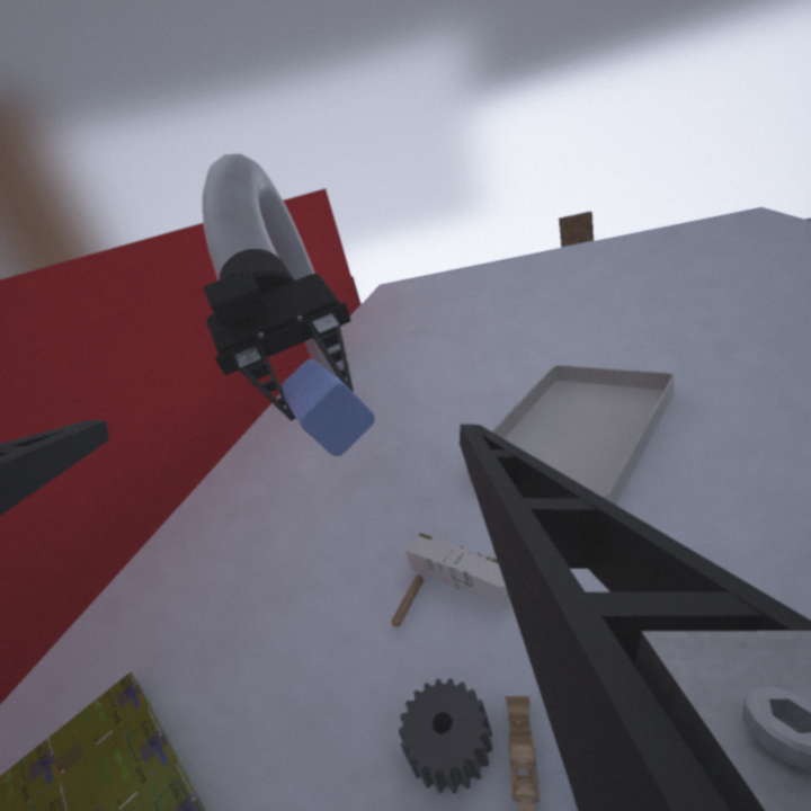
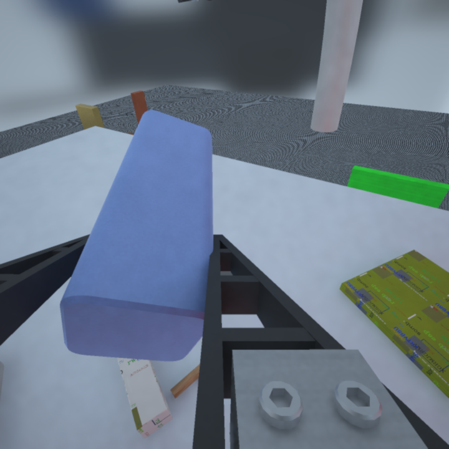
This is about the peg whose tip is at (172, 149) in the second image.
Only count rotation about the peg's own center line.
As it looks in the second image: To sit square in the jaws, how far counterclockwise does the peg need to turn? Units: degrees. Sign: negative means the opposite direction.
19.8
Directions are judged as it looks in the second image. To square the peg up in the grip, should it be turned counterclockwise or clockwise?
counterclockwise
